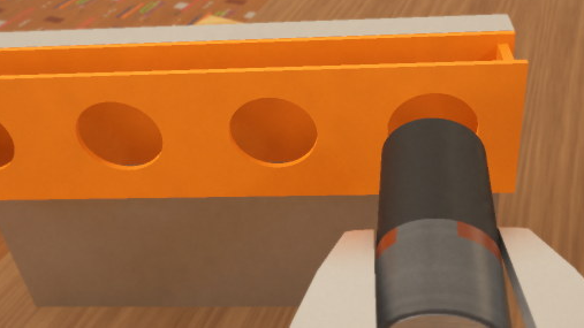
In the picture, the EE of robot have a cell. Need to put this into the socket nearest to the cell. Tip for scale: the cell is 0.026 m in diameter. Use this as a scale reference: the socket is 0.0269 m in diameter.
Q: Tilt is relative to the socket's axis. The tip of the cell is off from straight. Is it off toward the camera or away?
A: toward

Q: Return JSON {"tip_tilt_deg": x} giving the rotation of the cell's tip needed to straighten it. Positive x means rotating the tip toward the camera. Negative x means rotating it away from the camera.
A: {"tip_tilt_deg": -2}

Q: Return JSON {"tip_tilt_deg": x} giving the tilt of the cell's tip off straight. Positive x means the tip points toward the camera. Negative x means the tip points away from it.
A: {"tip_tilt_deg": 2}

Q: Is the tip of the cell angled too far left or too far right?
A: Too far right

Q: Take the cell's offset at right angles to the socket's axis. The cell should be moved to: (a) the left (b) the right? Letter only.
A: b

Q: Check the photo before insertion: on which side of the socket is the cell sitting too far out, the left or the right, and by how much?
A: The left, 1.0 mm

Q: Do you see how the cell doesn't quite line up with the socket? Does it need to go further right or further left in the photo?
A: It needs to go further right.

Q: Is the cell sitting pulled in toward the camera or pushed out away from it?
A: Pulled in toward the camera, 11.6 mm.

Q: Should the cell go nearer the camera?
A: No

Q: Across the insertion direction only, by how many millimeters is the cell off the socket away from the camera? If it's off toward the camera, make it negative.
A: -11.6 mm
